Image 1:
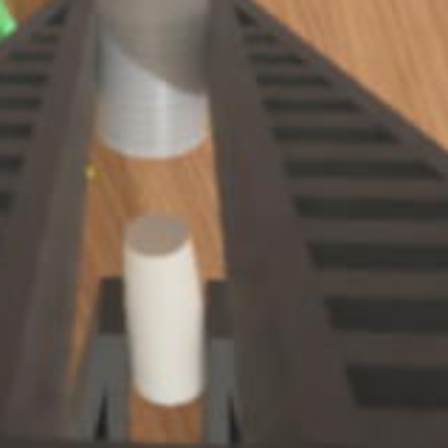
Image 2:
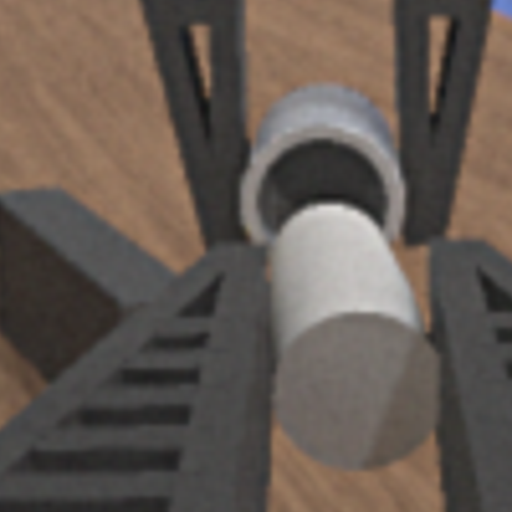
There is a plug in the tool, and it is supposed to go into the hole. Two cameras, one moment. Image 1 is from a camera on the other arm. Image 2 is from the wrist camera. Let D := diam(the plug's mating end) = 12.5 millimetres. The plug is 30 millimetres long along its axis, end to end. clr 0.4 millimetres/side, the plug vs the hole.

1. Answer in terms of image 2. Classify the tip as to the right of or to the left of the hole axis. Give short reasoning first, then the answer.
Tip at (329, 258), hole at (322, 203)
Gap along the axis ≈ 19.1 mm
Pushed straight in, it lands at (329, 219)
Its miss has a component of 7.7 px to the right
Scale that way ≈ 9.99 px/mm
Offset = 7.7 / 9.99 = 0.8 mm
Answer: Right
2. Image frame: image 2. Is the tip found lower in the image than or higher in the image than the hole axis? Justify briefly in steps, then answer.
Tip at (329, 258), hole at (322, 203)
Gap along the axis ≈ 19.1 mm
Pushed straight in, it lands at (329, 219)
Its miss has a component of 15.8 px toward the bottom of the picture
Scale that way ≈ 9.8 px/mm
Offset = 15.8 / 9.8 = 1.6 mm
Answer: Lower
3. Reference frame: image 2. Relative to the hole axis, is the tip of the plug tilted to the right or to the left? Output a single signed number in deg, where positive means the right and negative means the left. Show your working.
Tip at (329, 258)
30 mm back along its center line: (358, 391)
If it were straight, that would be at (327, 339)
The difference has a component of 31.7 px to the right
At about 13.14 px/mm, that's 31.7 / 13.14 = 2.4 mm
Its back end leans asin(2.4 / 30) = 5° that way, so its tip points to the left
Answer: -5
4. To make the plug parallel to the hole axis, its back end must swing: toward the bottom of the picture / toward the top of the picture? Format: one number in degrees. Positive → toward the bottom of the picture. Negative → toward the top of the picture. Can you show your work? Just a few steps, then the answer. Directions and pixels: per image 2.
Tip at (329, 258)
30 mm back along its center line: (358, 391)
If it were straight, that would be at (327, 339)
The difference has a component of 52.8 px toward the bottom of the picture
At about 12.75 px/mm, that's 52.8 / 12.75 = 4.1 mm
Its back end leans asin(4.1 / 30) = 8° that way, so its tip points toward the top of the picture
Answer: -8
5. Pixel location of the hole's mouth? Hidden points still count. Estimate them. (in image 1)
(151, 131)
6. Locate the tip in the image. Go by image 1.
(156, 234)
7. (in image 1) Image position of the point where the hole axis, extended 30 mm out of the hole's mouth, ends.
(152, 299)
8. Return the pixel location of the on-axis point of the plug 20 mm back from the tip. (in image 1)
(165, 327)
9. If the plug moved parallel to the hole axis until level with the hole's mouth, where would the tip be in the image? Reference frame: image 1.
(156, 126)
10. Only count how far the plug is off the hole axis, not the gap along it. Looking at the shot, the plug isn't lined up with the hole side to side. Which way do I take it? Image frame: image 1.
Left
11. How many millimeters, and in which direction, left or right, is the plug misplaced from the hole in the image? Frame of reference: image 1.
0.7 mm, right
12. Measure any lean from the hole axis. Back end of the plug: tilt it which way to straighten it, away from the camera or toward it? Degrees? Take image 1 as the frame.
Toward the camera, 8°
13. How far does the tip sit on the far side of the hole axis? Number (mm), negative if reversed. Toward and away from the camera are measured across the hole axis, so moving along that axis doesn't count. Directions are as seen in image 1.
1.6
